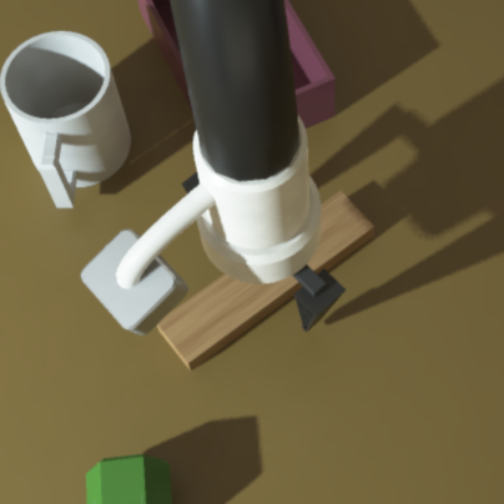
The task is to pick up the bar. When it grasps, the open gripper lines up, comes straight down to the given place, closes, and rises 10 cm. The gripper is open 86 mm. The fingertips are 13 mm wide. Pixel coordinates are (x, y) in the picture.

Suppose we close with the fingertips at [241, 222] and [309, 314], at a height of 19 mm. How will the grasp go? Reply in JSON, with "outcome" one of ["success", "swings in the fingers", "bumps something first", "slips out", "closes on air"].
{"outcome": "closes on air"}
